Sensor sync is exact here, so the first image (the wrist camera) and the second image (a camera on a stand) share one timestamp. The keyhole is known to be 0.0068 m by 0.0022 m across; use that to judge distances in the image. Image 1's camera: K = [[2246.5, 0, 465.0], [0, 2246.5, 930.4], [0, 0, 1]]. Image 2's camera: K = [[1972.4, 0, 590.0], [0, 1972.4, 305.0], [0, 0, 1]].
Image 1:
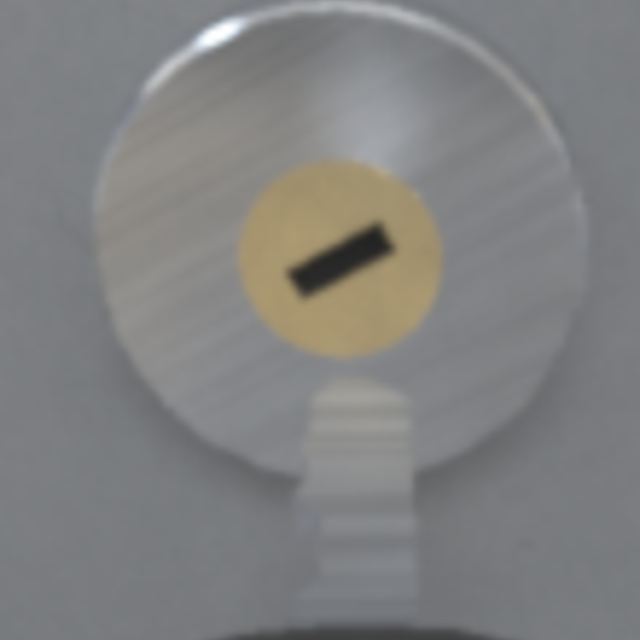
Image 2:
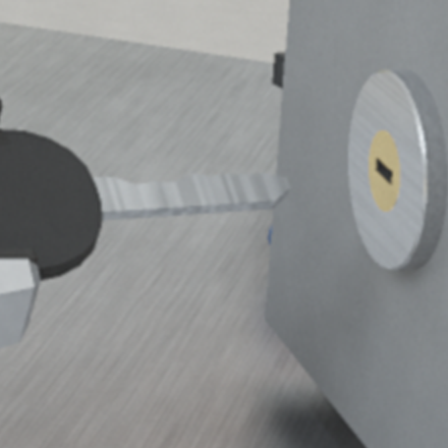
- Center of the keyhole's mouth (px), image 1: (340, 260)
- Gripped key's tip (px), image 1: (351, 393)
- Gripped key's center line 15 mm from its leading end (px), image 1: (351, 518)
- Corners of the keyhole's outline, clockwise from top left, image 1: (284, 270), (379, 219), (397, 250), (302, 301)
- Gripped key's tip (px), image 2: (286, 187)
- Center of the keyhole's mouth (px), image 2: (384, 171)
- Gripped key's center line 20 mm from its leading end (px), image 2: (155, 195)
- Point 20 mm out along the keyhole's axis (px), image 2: (258, 176)
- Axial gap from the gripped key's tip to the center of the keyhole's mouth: 15.4 mm
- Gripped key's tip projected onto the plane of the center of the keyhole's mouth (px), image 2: (383, 183)
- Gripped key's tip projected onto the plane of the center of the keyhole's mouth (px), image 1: (356, 287)
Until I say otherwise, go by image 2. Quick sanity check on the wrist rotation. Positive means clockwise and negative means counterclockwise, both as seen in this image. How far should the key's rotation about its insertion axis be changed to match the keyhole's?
-28°
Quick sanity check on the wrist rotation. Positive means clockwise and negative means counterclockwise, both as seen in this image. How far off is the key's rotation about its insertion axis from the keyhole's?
28°
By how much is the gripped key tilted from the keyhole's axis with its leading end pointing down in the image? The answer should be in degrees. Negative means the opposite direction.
-1
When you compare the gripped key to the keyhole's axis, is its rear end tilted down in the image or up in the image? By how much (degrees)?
1° down
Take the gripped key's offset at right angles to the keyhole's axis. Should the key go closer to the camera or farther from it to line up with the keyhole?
Closer
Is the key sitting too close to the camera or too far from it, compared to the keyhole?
Too far
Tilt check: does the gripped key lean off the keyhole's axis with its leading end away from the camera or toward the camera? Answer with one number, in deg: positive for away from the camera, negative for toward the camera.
+1
